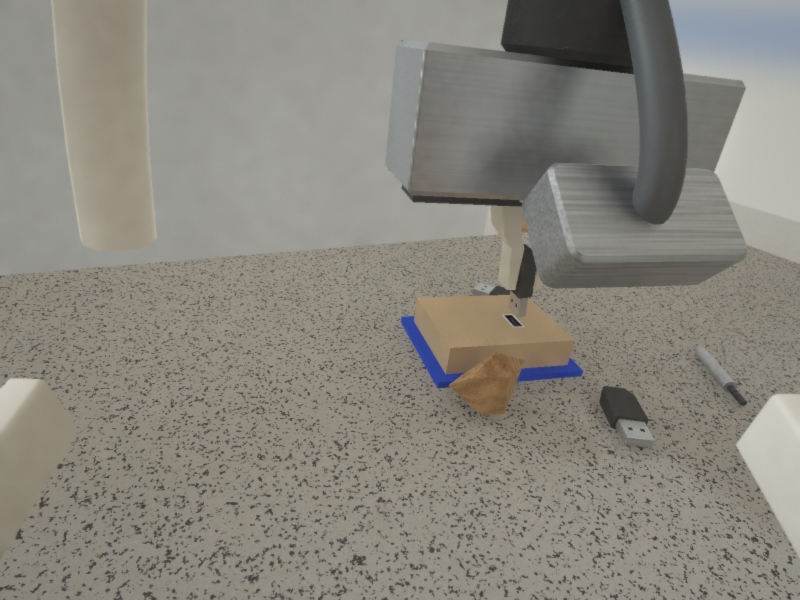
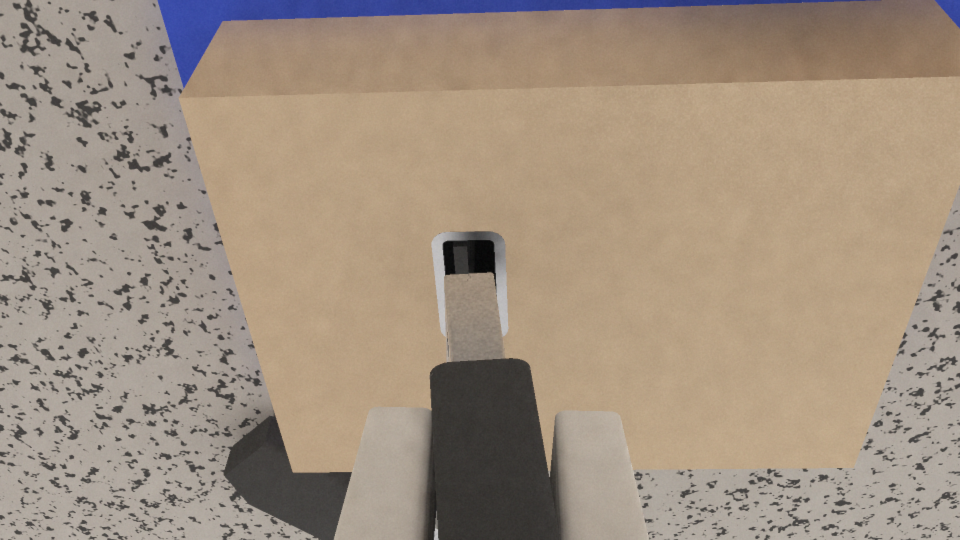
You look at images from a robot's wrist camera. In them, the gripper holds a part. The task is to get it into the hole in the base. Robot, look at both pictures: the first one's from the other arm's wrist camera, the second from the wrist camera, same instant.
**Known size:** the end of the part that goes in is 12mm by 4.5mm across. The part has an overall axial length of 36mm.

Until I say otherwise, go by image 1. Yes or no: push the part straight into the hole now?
No. Swing the part's tail end 5 degrees to the right and 3 degrees further from the camera, pivoting on its leading end. Twist it 3 degrees anticlockwise, as seen from its tail end. Shift the part 1 mm to the left and 1 mm further from the camera. Then slide it straight in.

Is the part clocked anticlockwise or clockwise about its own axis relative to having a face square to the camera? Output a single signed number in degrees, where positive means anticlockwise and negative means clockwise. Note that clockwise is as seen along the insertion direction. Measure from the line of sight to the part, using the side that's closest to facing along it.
28
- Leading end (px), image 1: [516, 311]
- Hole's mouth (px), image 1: [513, 320]
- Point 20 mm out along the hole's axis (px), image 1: [520, 287]
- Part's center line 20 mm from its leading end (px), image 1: [521, 277]
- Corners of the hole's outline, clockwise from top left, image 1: [503, 315], [511, 315], [522, 326], [514, 326]
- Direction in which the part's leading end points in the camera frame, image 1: [0.00, 0.88, 0.47]
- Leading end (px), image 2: [468, 319]
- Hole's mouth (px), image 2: [471, 288]
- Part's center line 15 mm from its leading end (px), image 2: [482, 448]
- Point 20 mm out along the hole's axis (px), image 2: [463, 448]
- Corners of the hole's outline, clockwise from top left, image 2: [441, 240], [494, 239], [498, 332], [450, 332]
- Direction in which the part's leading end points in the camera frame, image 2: [-0.09, -0.64, 0.76]
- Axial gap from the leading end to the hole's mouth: 6 mm
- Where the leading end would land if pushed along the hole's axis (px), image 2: [471, 275]
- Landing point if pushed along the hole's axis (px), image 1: [514, 322]

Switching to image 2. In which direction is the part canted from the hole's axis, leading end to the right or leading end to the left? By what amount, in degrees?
6 degrees left
